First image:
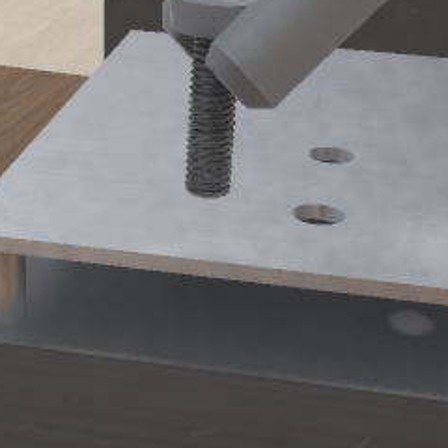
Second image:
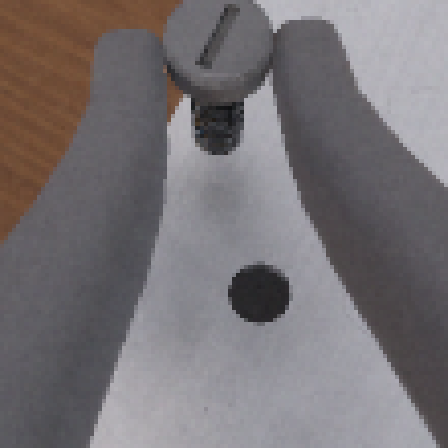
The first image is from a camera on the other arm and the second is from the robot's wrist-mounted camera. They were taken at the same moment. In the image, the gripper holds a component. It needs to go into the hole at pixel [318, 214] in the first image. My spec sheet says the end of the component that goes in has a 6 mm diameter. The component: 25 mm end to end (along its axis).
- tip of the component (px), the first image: [207, 190]
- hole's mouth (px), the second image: [259, 293]
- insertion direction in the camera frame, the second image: [0.03, 0.48, 0.88]
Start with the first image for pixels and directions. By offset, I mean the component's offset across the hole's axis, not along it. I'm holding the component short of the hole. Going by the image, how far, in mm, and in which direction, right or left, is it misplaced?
14.9 mm, left
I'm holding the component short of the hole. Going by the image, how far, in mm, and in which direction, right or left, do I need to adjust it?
14.9 mm, right
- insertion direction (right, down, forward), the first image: [-0.04, 0.87, 0.49]
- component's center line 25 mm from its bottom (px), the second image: [218, 37]
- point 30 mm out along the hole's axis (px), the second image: [268, 205]
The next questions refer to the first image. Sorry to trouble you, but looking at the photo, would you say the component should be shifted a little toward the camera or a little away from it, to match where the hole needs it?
away
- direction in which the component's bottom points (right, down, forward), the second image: [0.03, 0.48, 0.88]
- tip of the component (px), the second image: [218, 133]
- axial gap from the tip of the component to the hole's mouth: 6.5 mm
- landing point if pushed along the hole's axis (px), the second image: [218, 154]
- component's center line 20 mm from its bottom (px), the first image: [216, 35]
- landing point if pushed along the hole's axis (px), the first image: [204, 236]
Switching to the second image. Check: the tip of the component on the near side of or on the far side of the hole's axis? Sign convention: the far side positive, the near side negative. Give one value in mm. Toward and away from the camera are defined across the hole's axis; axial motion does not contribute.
17.5
